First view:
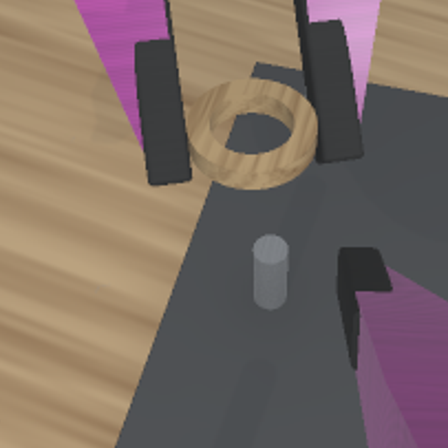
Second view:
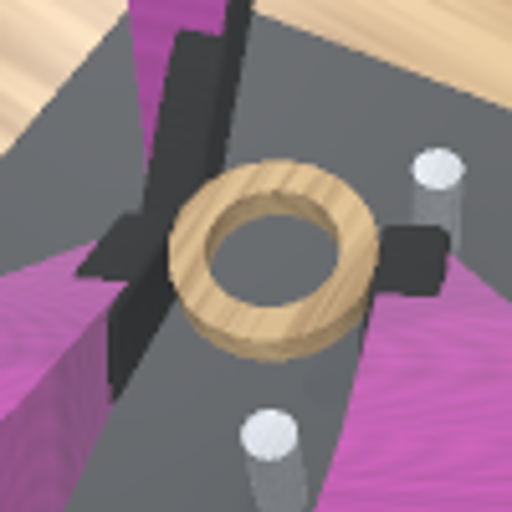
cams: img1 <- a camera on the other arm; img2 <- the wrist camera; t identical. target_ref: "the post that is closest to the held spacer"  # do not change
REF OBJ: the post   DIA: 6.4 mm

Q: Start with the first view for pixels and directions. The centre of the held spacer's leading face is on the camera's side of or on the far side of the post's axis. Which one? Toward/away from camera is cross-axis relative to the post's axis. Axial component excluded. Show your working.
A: The first view: lower end at [252, 142], post at [270, 249]
The second view: lower end at [276, 270], post at [269, 434]
Let g be the gap along the axis, d the offset away from the first view's camera, and s the offset to the right in the first view
s ≈ -3.1 mm
In the first view it looks 16.4 mm out along the axis: 0.56 g + 0.83 d + 0.01 s = 16.4
In the second view it looks 15.4 mm out along the axis: 0.48 g - 0.8 d + 0.36 s = 15.4
Solving: g = 31.7 mm, d = -1.6 mm
Final answer: camera's side
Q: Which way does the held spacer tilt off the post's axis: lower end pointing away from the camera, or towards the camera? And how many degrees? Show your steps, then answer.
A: If it were straight, the held spacer would be seen about 40° from end-on
It's seen about 44° from end-on
Its top leans 44 - 40 = 4° away from the camera, so its lower end points towards the camera
Final answer: 4° towards
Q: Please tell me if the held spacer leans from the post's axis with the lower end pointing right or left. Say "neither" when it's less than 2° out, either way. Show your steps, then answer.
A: Lower end at [252, 142]
10 mm back along its center line: [251, 95]
If it were straight, that would be at [251, 98]
The difference has a component of 0.1 px right
At about 6.83 px/mm, that's 0.1 / 6.83 = 0.0 mm
Its top leans asin(0.0 / 10) = 0° that way
Final answer: neither
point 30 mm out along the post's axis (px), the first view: [272, 142]
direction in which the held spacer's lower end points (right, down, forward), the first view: [-0.04, 0.68, 0.73]
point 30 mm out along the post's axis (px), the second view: [243, 287]
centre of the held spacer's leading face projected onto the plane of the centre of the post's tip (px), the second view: [299, 429]
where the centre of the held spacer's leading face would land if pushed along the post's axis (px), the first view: [253, 256]
